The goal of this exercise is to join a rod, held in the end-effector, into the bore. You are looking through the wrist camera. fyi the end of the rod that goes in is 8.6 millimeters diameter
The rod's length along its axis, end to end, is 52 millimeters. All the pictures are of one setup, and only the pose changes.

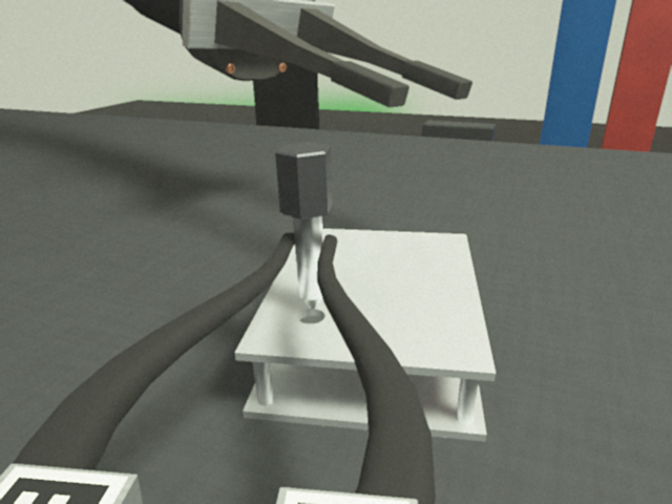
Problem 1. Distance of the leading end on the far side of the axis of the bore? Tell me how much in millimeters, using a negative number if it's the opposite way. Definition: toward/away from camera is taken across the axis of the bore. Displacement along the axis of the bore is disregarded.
4
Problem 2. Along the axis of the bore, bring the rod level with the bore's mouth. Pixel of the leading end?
(312, 309)
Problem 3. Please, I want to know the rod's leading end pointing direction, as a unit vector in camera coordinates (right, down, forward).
[0.03, 0.90, 0.43]
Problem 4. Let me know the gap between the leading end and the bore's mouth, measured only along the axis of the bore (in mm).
1 mm

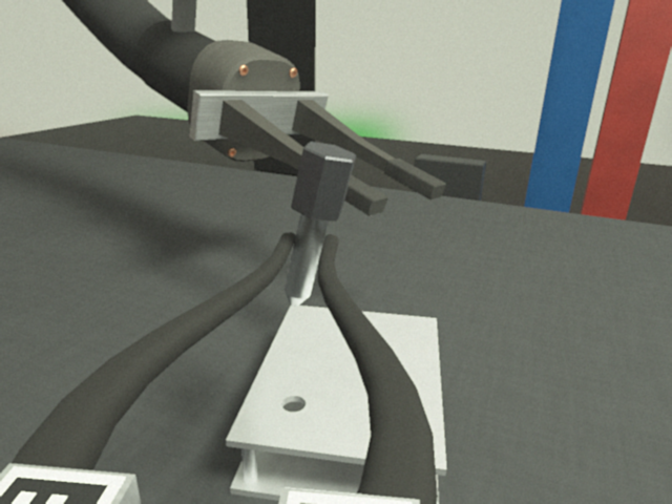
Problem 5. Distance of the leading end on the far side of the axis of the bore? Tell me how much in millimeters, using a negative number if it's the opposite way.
-3
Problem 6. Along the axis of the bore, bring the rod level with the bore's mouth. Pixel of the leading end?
(295, 410)
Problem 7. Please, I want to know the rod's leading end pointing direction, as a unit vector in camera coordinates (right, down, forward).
[-0.23, 0.88, 0.42]
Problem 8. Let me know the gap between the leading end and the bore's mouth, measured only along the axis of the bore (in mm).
43 mm

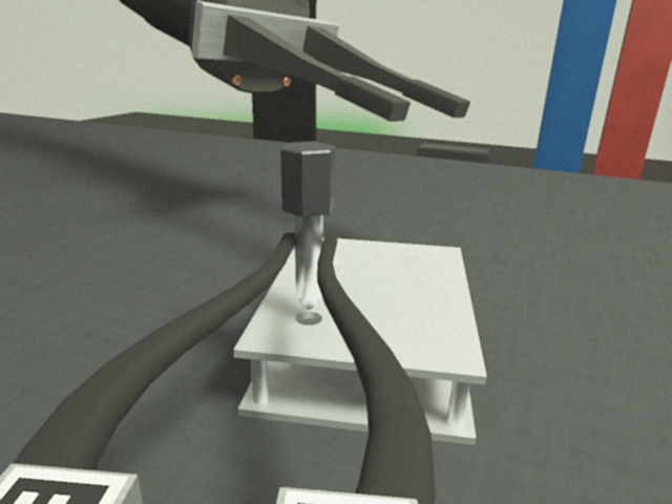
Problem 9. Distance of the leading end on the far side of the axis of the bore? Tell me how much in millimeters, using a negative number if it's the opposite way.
0
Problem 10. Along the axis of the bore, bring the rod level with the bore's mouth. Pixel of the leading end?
(308, 318)
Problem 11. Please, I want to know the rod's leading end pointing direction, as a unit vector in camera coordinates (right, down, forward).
[-0.02, 0.92, 0.40]
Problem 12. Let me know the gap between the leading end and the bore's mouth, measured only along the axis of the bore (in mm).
4 mm

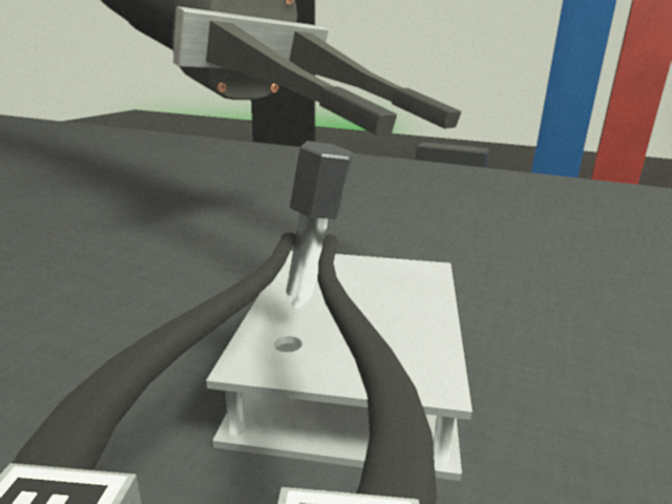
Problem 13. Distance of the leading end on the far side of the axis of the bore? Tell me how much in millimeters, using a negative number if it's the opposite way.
10
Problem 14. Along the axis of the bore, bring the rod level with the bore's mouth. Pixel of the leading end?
(296, 326)
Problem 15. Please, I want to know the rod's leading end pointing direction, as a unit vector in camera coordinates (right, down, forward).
[-0.20, 0.89, 0.40]
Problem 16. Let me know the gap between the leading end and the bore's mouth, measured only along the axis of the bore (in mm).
8 mm

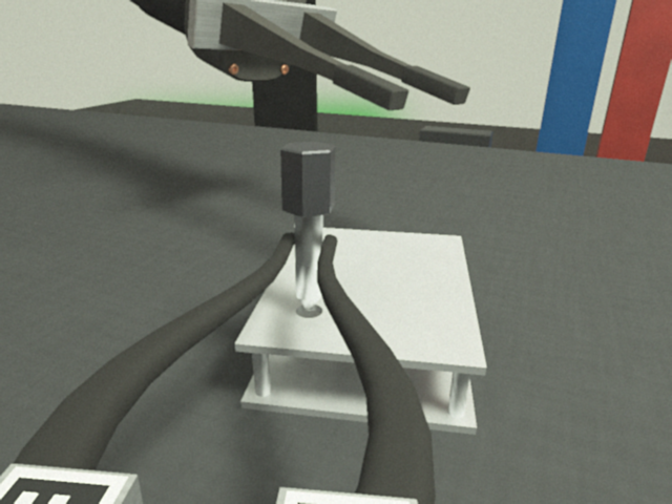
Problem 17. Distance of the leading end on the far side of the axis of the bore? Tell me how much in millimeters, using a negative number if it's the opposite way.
-1
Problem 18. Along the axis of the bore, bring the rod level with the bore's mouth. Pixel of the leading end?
(309, 313)
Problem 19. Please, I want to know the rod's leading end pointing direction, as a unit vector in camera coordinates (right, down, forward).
[-0.02, 0.92, 0.40]
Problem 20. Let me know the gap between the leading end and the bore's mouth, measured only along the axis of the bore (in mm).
2 mm
